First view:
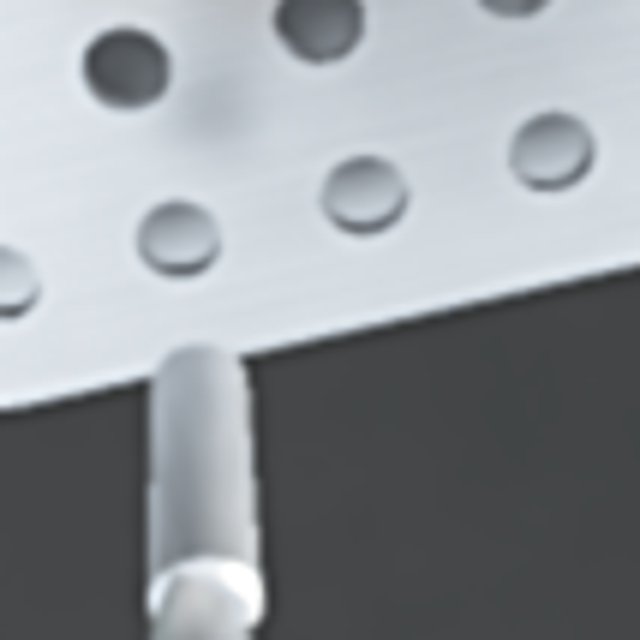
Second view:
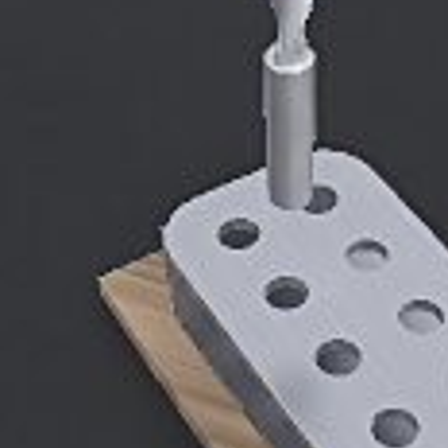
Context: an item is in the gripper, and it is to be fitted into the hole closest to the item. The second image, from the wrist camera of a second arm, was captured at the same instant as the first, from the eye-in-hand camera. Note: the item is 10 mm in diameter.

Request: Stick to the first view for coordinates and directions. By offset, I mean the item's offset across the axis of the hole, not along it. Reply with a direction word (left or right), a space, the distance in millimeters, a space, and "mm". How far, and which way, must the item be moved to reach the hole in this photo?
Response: left 2.7 mm
